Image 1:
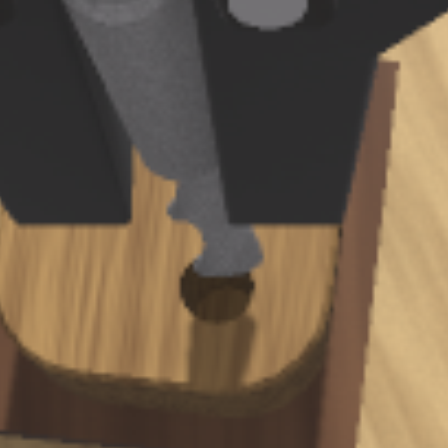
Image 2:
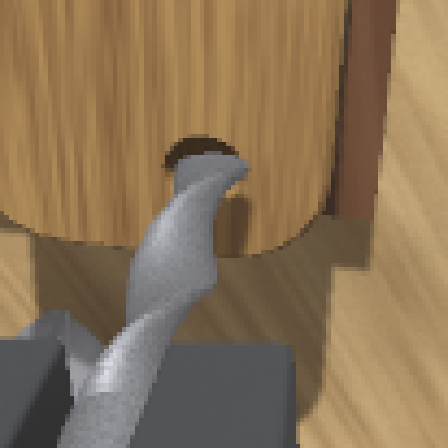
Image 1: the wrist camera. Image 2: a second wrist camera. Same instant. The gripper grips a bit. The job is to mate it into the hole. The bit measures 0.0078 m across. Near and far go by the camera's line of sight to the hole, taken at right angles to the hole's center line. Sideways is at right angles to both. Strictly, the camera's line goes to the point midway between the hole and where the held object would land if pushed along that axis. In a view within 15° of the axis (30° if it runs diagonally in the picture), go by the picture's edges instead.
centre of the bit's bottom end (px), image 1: (228, 260)
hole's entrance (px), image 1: (216, 287)
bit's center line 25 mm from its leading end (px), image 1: (200, 186)
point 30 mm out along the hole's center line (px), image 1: (189, 203)
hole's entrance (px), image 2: (205, 170)
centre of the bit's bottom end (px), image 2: (213, 167)
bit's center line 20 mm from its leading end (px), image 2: (169, 289)
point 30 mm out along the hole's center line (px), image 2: (145, 359)
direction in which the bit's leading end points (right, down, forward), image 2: [0.04, -0.61, 0.79]
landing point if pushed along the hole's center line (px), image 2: (217, 152)
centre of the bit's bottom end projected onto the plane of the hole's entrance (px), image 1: (230, 267)
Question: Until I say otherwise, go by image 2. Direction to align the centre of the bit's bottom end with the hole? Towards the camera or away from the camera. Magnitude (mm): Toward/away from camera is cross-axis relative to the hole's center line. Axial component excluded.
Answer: 2.7 mm away
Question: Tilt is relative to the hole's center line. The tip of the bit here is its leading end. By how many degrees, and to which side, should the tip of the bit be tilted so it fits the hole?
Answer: 1.6° to the left
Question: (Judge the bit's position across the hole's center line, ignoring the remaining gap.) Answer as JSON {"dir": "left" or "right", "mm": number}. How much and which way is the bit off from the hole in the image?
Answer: {"dir": "right", "mm": 0.7}
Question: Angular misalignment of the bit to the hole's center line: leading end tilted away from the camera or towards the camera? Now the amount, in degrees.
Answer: 0.7 degrees towards
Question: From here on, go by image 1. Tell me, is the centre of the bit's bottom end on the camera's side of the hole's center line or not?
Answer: no
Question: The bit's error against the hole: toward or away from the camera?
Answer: Away
